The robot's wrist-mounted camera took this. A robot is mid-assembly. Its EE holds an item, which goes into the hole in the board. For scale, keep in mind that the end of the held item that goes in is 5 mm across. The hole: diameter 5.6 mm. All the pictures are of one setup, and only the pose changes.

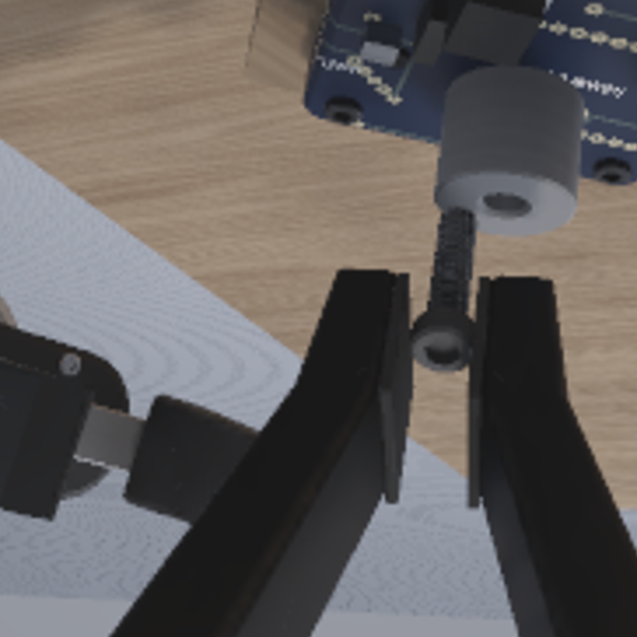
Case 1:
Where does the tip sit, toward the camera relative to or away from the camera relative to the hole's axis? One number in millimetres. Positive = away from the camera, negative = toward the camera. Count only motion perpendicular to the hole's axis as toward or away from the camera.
3.4
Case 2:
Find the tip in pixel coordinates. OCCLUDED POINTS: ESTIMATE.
[458, 220]
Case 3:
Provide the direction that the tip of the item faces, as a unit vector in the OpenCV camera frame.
[0.13, -0.71, 0.70]

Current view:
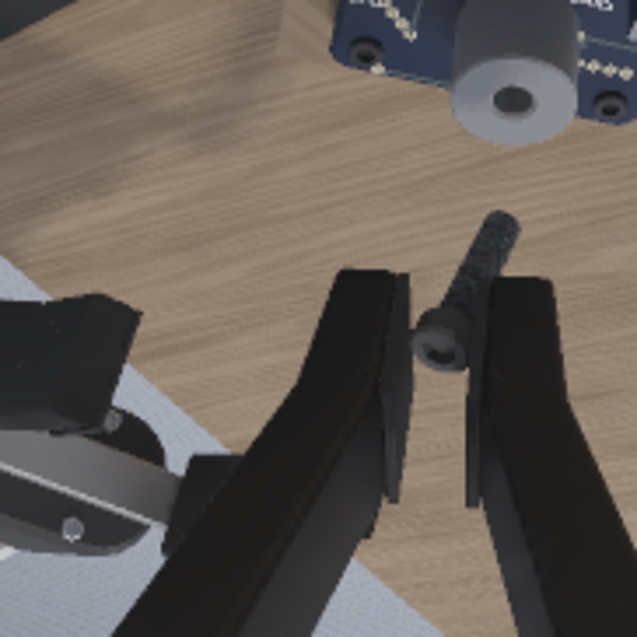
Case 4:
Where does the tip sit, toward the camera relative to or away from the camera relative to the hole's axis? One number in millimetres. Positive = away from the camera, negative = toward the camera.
-3.9
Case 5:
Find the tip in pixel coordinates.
[503, 224]
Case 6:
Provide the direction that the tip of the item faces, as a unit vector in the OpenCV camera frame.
[0.38, -0.68, 0.63]

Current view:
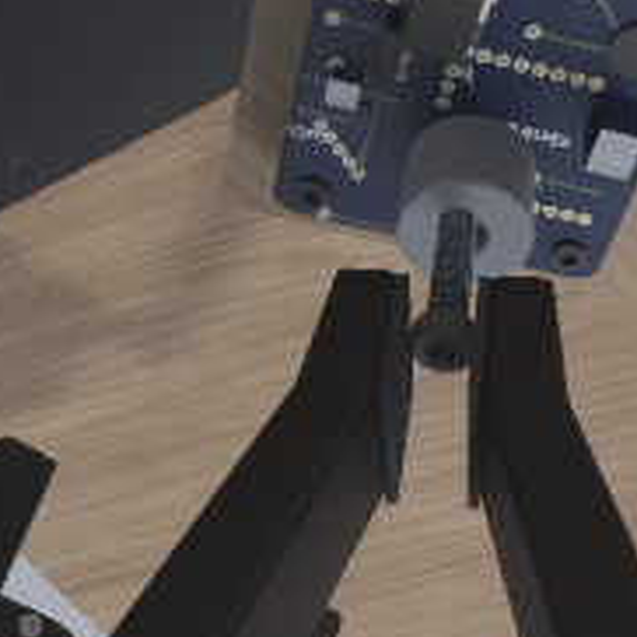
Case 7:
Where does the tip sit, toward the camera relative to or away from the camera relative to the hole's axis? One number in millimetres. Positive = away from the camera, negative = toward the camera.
-4.3
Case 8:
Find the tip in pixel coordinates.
[458, 220]
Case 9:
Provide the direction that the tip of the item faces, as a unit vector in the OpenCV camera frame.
[0.13, -0.71, 0.70]

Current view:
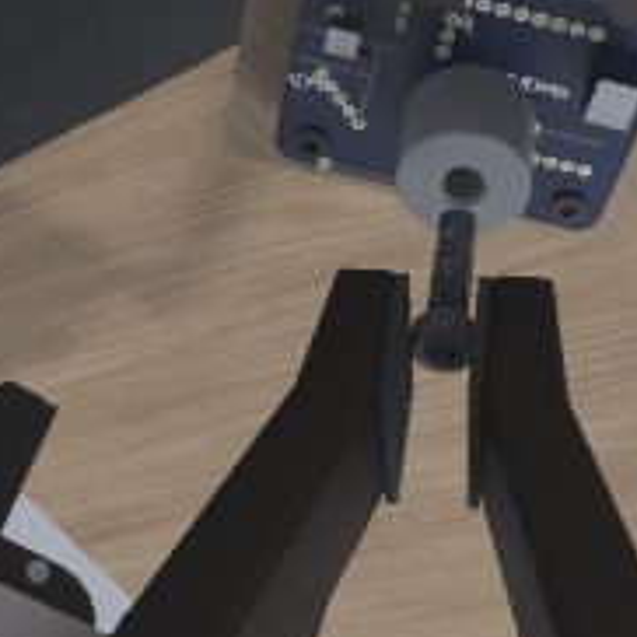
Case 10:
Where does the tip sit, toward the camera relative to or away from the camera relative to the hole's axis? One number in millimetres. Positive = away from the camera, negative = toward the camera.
0.0
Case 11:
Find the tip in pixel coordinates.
[458, 220]
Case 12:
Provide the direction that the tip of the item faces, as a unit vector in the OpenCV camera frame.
[0.13, -0.71, 0.70]

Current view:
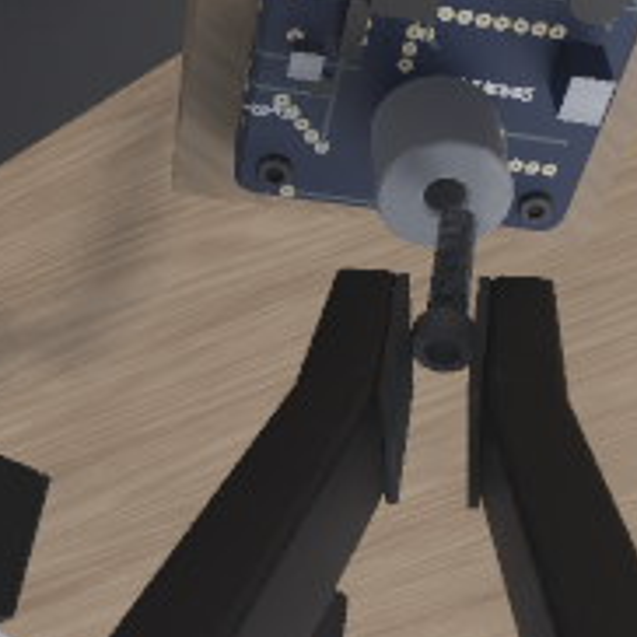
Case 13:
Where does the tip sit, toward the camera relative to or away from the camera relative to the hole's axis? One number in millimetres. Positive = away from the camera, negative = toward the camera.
0.5
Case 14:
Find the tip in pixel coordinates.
[458, 220]
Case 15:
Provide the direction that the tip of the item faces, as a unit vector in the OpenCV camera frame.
[0.13, -0.71, 0.70]

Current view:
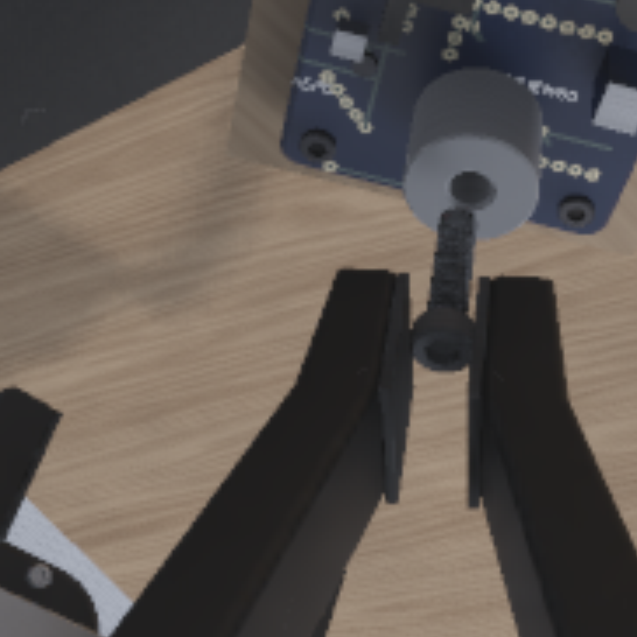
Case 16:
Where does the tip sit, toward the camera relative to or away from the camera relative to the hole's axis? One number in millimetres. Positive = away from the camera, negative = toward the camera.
0.6
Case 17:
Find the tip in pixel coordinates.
[458, 220]
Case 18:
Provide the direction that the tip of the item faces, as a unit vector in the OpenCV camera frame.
[0.13, -0.71, 0.70]

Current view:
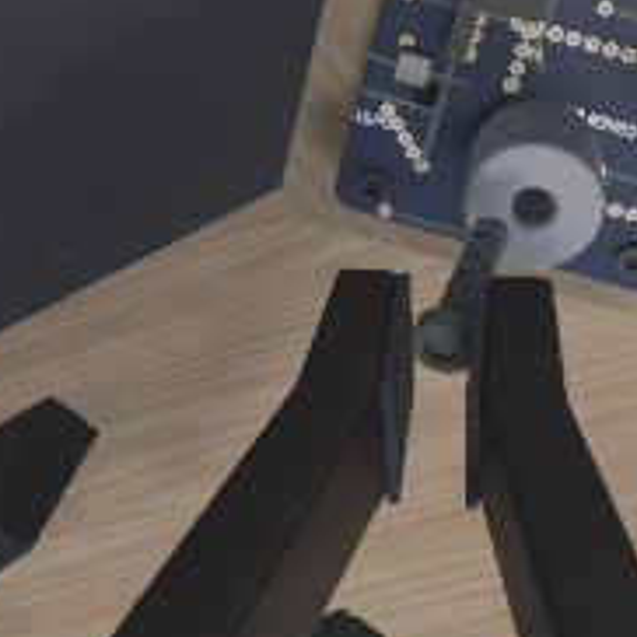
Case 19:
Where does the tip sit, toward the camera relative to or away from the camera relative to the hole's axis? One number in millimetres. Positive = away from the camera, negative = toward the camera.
1.9
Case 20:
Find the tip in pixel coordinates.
[492, 231]
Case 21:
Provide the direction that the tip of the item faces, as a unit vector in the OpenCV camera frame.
[0.33, -0.64, 0.69]

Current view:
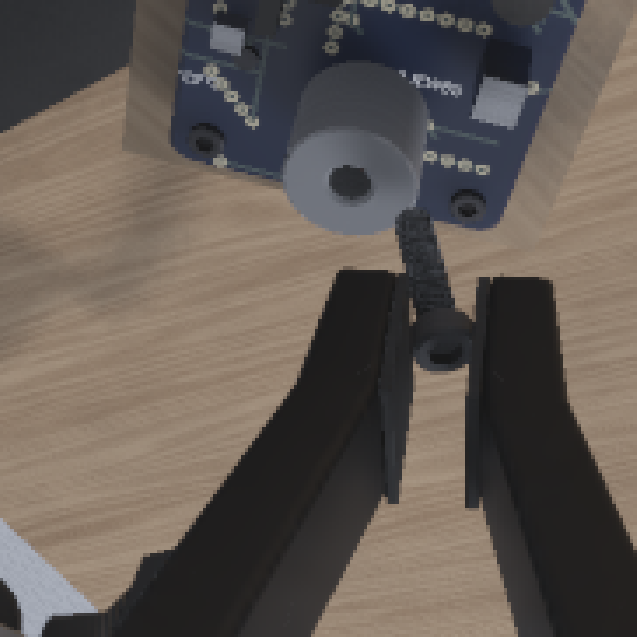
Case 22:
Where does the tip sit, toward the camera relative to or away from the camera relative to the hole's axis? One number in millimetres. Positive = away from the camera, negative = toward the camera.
0.9
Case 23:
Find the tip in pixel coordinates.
[413, 220]
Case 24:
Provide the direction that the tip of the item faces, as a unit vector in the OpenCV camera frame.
[-0.14, -0.71, 0.69]
